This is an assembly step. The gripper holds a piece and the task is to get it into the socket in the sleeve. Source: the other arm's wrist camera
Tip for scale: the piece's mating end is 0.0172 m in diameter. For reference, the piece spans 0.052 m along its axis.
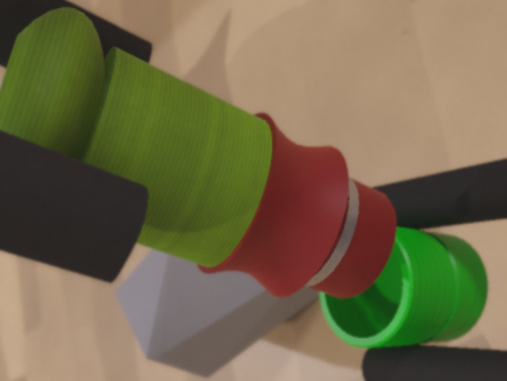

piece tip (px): [360, 245]
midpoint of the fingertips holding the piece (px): [132, 147]
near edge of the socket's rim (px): [402, 289]
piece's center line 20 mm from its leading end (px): [246, 199]
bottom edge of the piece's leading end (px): [345, 296]
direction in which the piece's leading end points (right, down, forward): [0.83, 0.27, 0.49]
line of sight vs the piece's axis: 57 degrees
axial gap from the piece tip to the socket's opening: 0.0078 m
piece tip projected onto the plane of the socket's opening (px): [392, 249]

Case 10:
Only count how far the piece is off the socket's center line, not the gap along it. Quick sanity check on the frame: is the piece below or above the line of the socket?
Above

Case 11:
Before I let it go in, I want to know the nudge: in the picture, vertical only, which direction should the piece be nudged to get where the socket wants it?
Down

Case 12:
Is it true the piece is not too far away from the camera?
Yes

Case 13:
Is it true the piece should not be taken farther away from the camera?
No

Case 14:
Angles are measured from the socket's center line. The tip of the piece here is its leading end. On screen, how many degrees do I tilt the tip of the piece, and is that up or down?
15°, up

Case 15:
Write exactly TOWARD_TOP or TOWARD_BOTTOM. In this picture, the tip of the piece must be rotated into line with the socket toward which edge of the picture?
TOWARD_TOP

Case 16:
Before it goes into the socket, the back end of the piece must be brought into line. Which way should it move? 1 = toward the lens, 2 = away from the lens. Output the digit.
1

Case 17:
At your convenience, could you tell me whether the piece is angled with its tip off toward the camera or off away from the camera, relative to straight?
Toward
